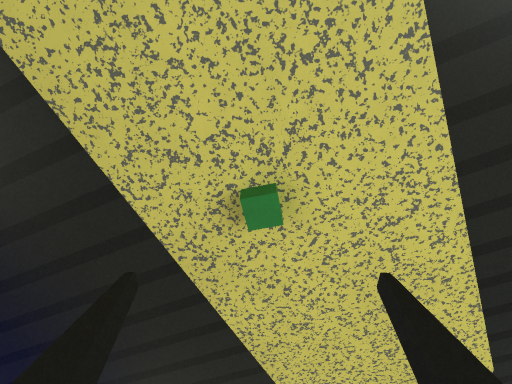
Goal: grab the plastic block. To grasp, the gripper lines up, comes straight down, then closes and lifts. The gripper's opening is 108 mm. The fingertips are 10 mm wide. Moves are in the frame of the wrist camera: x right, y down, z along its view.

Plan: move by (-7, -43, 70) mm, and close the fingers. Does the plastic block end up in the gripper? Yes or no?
No
